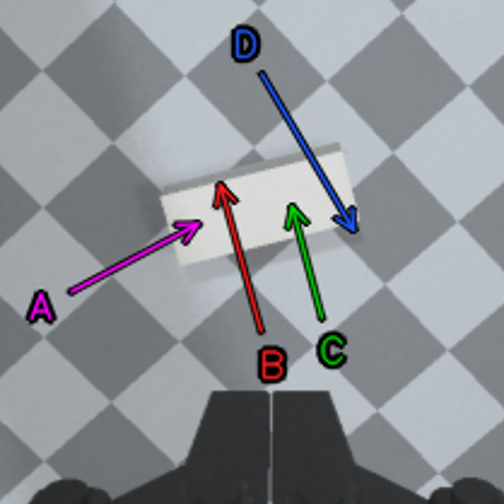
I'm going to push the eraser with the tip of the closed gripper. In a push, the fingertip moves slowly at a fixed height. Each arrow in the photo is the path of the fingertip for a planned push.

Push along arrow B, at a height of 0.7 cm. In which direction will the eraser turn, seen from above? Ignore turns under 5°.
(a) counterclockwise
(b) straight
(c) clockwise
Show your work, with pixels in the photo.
The push goes from [261, 331] to [220, 185].
In the photo, it goes mostly up.
The center of mass is at [260, 203].
The push's line passes left of the center of mass.
Pushing up, left of the center of mass, turns it clockwise.
Answer: c
